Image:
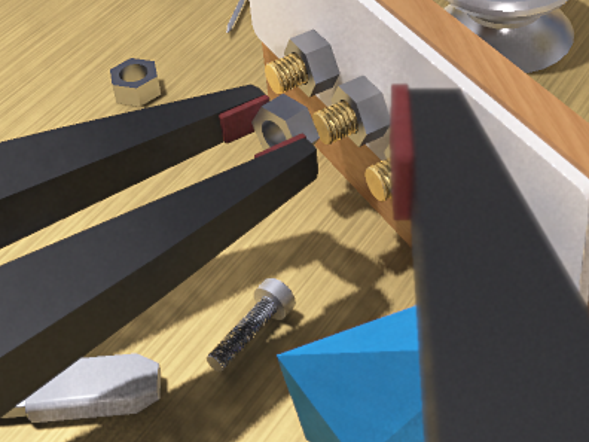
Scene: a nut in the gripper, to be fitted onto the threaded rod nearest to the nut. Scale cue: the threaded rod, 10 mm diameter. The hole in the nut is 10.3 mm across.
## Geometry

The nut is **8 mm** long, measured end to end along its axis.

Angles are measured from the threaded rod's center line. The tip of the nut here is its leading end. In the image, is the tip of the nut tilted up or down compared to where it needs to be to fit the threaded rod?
up
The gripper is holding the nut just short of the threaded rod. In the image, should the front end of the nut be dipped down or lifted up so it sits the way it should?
down
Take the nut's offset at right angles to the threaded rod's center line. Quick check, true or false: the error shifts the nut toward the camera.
False
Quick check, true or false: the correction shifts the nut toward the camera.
True
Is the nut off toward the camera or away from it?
away
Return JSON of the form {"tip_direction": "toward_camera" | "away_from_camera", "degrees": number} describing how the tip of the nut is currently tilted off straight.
{"tip_direction": "away_from_camera", "degrees": 13}
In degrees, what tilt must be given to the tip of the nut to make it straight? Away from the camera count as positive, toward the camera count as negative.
-13°
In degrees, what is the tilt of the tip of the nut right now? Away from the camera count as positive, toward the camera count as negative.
+13°
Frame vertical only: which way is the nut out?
Toward the top
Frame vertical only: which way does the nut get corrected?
Toward the bottom
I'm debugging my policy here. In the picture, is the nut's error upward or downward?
Upward
